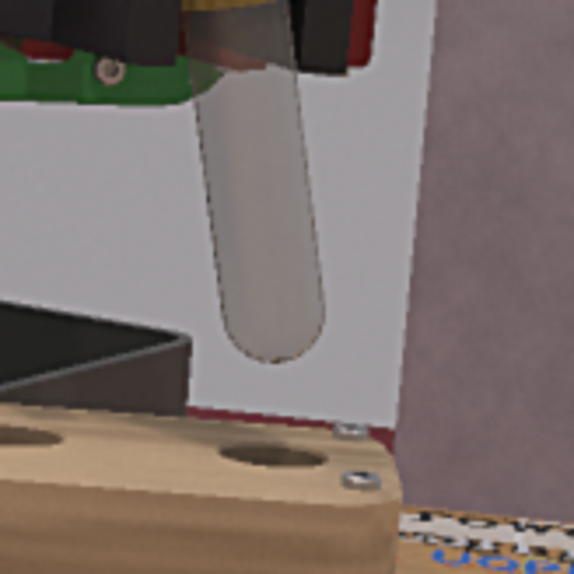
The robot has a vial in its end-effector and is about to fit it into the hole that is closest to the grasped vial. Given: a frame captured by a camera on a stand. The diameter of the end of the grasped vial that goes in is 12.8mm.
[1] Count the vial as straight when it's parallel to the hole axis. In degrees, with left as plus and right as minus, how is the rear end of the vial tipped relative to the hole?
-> +12°
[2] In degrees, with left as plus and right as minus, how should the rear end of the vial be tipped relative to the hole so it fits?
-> -12°
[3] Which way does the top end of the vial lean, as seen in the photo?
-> Left
